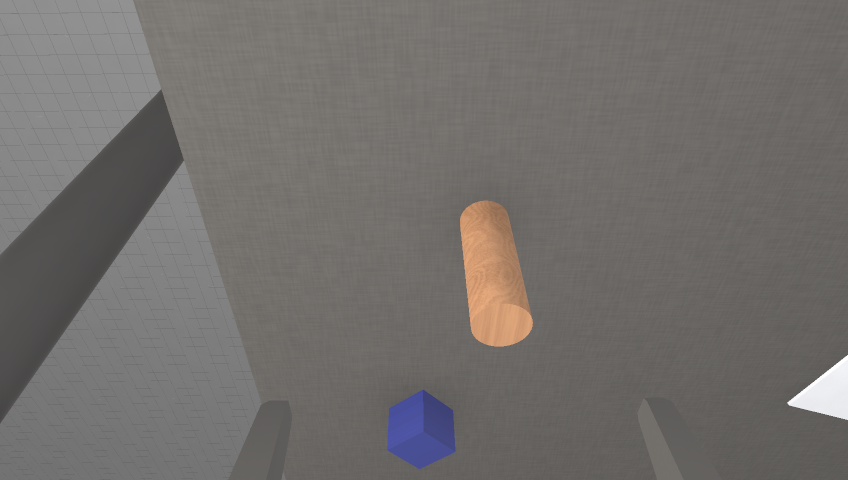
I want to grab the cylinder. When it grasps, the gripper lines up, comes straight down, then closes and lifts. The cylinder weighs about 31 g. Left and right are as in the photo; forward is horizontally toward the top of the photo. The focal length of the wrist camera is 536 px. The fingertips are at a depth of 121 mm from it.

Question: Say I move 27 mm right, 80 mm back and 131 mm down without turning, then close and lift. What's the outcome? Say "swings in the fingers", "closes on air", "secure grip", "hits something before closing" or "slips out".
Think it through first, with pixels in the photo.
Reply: Open fingertips: (415, 281) and (569, 280)
Their height above the table: 48 mm
Way in: clear.
The fingers overlap it by 34 mm from their tips.
Width at the pads: 27 mm
Once gripped, the pads press on it head-on.
Weight: about 31 g
Center of mass: (491, 267), 3 mm horizontally from the middle of where it's gripped
The pads can hold that.
Answer: secure grip

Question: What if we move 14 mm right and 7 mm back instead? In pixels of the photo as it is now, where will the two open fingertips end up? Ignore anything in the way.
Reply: (352, 425) and (691, 422)

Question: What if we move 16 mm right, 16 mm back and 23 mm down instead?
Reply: (370, 371) and (655, 369)

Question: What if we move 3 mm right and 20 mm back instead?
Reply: (313, 456) and (631, 453)

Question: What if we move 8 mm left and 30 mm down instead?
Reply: (279, 312) and (572, 310)
